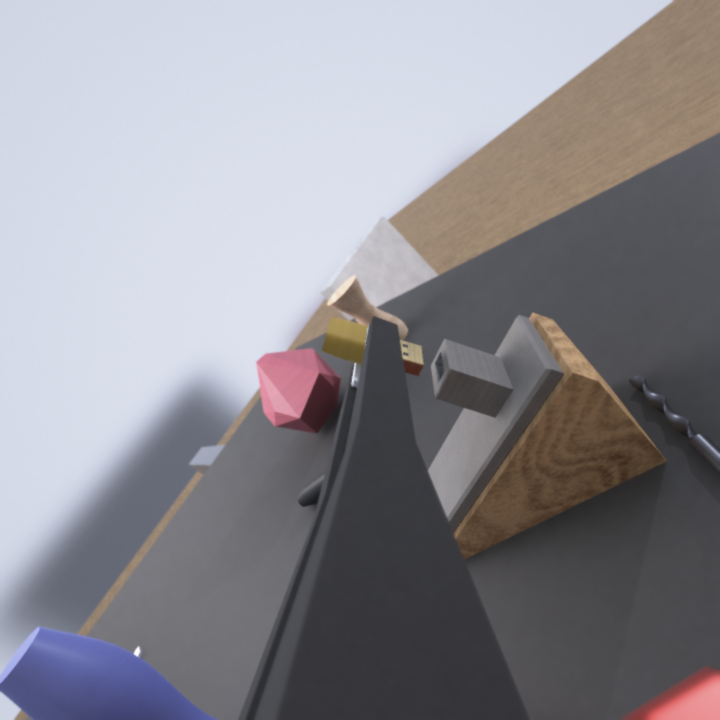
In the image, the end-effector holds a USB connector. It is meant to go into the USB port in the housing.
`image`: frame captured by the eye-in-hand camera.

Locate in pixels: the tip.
(420, 360)
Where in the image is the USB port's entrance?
(439, 367)
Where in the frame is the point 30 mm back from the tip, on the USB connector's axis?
(328, 334)
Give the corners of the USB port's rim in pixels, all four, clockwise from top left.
(440, 351), (444, 371), (437, 384), (434, 363)
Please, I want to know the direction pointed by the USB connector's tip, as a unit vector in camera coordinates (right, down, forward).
[0.96, 0.27, 0.06]
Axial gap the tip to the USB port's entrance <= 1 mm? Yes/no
No
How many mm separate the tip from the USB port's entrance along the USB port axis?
6.3 mm
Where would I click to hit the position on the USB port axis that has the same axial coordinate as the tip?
(420, 361)
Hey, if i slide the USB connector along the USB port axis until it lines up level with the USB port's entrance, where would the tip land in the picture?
(439, 367)
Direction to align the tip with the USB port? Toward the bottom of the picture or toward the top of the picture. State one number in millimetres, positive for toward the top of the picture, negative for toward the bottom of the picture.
-0.1
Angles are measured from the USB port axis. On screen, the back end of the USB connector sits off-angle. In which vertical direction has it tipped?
Down
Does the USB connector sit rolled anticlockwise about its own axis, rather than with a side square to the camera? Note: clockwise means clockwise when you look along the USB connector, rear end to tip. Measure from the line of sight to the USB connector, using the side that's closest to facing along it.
No
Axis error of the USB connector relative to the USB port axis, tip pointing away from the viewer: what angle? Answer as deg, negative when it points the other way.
-1
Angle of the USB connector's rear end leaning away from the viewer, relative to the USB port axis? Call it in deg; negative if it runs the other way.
1
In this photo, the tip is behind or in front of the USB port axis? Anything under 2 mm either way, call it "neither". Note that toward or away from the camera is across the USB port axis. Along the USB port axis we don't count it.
neither
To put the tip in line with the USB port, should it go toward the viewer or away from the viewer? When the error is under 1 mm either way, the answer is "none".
none
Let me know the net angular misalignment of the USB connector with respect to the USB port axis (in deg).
2 degrees
